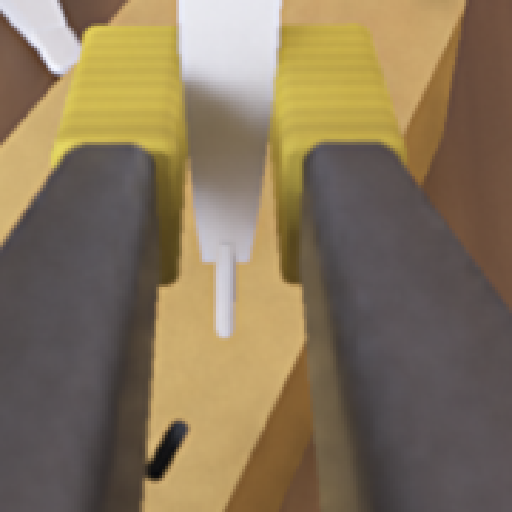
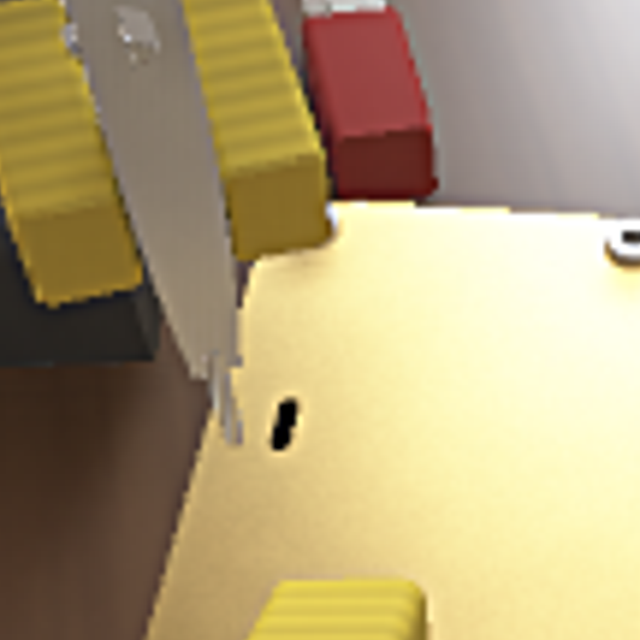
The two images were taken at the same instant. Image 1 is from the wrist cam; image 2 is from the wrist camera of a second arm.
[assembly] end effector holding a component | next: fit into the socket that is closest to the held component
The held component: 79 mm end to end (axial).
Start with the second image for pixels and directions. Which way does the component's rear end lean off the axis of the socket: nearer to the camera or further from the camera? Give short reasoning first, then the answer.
If it were straight, the component would be seen about 44° from end-on
It's seen about 40° from end-on
Its rear end leans 44 - 40 = 4° nearer to the camera, so its tip points further from the camera
Answer: Nearer
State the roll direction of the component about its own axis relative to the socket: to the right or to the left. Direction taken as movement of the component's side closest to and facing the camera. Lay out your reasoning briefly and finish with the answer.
Across its tip, its midline runs from (222, 427) to (237, 423)
Matched to the socket, that would run from (222, 425) to (237, 426)
So it's rolled about 25° to the right
Answer: Right
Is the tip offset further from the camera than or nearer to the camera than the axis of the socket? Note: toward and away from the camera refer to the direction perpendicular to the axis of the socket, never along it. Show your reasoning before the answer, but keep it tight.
The second image: tip at (230, 425), socket at (284, 424)
The first image: tip at (224, 316), socket at (166, 450)
Let g be the gap along the axis, d the offset away from the second image's camera, and s the offset to the right in the second image
s ≈ -5.3 mm
In the second image it looks 0.7 mm out along the axis: 0.69 g + 0.72 d + 0.01 s = 0.7
In the first image it looks 12.5 mm out along the axis: 0.52 g - 0.84 d + 0.15 s = 12.5
Solving: g = 10.7 mm, d = -9.2 mm
Answer: Nearer
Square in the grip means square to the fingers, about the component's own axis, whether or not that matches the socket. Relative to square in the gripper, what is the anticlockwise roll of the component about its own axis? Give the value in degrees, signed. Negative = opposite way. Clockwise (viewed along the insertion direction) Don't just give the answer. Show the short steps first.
Across its tip, its midline runs from (222, 427) to (237, 423)
Square in the fingers, that would run from (222, 427) to (237, 423)
So it's rolled about 0°
Answer: 0
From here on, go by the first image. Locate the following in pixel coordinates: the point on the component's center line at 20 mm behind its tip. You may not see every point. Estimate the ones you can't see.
(226, 170)
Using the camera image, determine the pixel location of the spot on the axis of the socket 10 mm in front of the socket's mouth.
(163, 394)
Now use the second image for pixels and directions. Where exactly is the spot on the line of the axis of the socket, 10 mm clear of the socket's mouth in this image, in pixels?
(270, 356)
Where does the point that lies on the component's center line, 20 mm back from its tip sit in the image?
(192, 280)
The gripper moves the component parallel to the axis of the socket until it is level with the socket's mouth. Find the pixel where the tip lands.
(248, 497)
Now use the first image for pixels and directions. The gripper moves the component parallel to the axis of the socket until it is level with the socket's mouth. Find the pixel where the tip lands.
(225, 377)
